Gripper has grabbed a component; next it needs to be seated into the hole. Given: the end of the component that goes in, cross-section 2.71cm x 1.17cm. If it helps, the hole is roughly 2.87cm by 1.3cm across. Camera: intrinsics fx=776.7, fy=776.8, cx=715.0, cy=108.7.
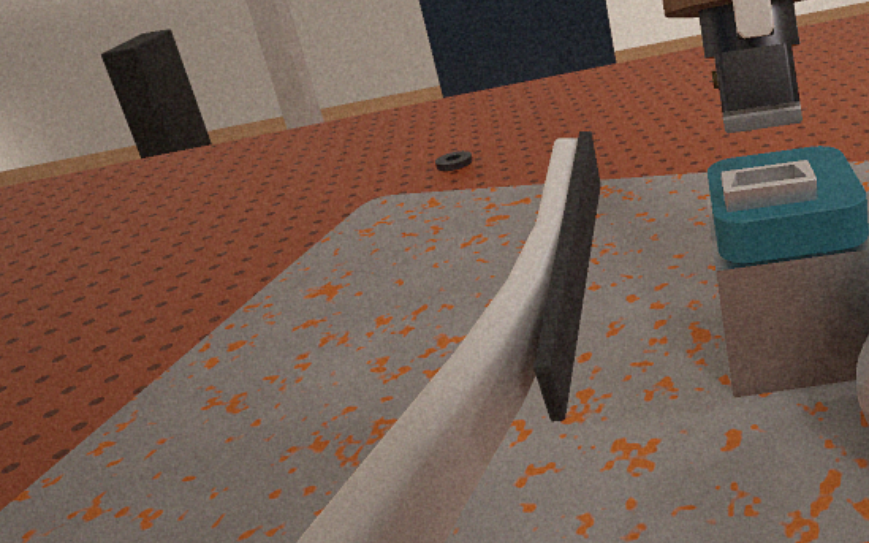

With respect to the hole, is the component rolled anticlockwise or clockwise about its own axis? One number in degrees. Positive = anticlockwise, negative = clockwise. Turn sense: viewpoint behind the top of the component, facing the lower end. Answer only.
-3
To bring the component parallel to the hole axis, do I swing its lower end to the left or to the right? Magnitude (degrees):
Left, 2°
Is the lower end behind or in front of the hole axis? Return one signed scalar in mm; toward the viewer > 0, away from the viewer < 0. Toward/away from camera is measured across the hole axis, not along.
+12.3
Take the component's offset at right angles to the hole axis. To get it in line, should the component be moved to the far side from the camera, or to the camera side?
To the far side from the camera, 12.3 mm.
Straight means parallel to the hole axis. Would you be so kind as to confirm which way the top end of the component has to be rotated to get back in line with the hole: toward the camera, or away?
Toward
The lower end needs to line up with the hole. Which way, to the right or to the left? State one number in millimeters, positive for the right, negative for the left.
-0.6
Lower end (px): (763, 128)
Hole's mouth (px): (767, 175)
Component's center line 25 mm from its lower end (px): (753, 58)
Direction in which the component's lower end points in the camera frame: [0.14, 0.99, -0.03]
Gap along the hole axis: 23.4 mm
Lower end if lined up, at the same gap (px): (760, 116)
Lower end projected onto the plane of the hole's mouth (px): (770, 188)
